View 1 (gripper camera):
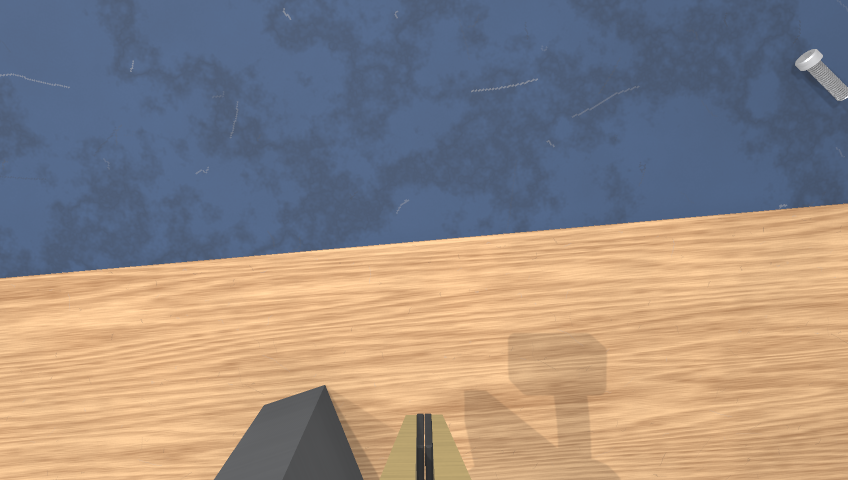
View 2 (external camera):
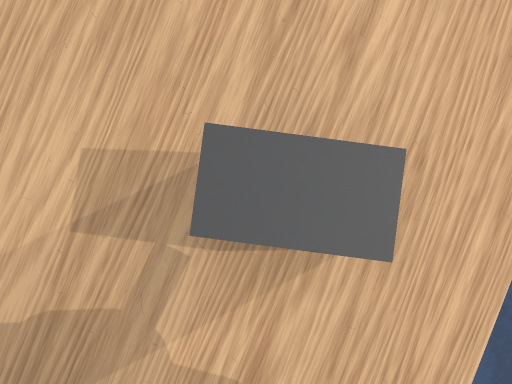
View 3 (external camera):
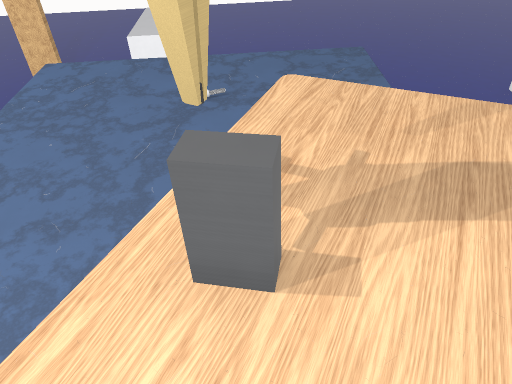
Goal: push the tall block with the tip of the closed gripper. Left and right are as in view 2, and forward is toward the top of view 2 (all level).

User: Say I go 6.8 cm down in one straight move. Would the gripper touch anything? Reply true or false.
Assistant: false
